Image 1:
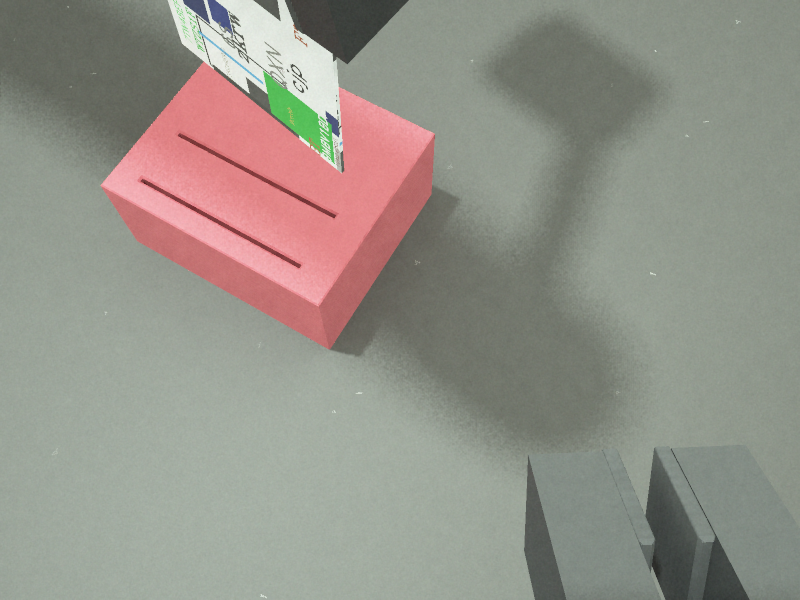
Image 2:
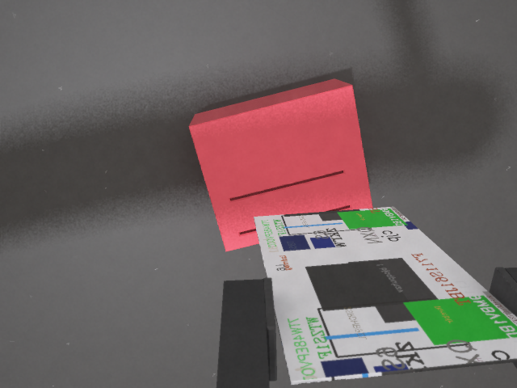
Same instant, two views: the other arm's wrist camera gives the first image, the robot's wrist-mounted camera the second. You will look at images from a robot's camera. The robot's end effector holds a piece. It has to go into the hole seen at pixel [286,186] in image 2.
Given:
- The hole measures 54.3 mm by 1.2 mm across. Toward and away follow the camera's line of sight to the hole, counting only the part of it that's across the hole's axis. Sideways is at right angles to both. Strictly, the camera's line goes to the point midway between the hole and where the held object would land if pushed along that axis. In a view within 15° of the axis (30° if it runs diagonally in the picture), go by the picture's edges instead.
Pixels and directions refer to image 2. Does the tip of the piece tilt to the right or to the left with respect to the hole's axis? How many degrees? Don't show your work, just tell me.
Left, 2°
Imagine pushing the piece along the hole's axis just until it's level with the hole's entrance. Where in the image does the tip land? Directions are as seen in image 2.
x=307, y=181
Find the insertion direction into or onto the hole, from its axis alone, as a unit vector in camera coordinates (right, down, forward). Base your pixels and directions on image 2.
[-0.06, -0.32, 0.94]
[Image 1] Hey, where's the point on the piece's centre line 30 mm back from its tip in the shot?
x=242, y=20
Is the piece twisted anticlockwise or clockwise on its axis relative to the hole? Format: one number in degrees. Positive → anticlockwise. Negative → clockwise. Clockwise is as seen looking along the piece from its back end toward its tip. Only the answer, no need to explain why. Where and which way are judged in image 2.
-11
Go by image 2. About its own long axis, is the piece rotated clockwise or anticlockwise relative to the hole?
Clockwise
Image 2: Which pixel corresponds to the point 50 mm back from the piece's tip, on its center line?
x=367, y=278
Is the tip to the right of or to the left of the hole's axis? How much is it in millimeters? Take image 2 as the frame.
Right, 10 mm
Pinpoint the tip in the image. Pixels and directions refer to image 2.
x=324, y=212
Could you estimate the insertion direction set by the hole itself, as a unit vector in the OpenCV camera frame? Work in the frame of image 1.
[0.01, 0.38, 0.92]
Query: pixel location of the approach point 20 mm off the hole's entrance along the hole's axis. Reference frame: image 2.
x=292, y=200
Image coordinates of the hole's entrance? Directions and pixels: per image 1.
x=254, y=173
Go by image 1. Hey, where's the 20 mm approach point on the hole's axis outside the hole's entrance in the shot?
x=242, y=133
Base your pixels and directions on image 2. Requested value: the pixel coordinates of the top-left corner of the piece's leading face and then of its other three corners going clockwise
x=257, y=216, x=390, y=206, x=389, y=208, x=257, y=218
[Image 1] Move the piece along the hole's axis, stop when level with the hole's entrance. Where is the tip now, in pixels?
x=283, y=189
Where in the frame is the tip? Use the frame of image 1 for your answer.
x=261, y=105
